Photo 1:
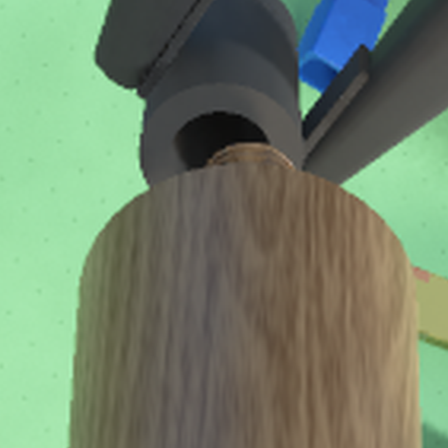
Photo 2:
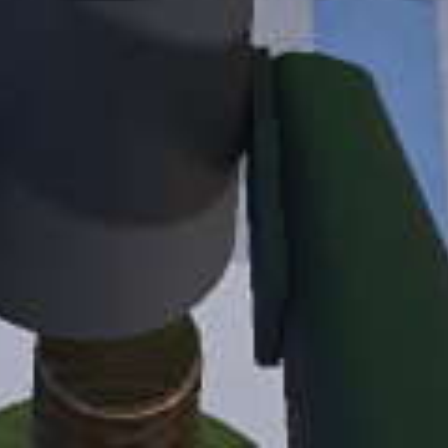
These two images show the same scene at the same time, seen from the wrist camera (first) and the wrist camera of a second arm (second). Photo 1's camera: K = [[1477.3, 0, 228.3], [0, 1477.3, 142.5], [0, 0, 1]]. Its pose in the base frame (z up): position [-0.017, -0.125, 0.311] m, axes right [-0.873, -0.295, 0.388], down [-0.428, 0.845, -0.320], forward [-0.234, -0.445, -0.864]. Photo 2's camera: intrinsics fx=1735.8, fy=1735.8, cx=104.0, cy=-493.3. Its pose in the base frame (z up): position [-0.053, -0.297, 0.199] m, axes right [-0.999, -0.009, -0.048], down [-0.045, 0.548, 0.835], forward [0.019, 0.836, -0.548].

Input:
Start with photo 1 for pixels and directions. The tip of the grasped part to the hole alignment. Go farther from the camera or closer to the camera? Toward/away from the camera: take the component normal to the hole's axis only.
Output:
farther
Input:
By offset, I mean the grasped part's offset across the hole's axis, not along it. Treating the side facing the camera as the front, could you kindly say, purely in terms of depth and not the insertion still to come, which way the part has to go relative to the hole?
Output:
Toward the back
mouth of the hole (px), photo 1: [220, 156]
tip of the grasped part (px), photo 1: [249, 182]
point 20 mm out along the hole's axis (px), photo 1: [216, 267]
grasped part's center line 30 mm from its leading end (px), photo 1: [245, 377]
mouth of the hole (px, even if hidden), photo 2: [86, 219]
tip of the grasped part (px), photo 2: [119, 339]
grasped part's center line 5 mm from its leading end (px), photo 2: [115, 403]
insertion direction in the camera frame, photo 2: [0.03, -0.93, -0.36]
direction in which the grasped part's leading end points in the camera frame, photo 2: [0.04, -0.93, -0.37]
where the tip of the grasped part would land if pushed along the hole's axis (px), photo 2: [123, 251]
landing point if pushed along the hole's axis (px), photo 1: [249, 149]
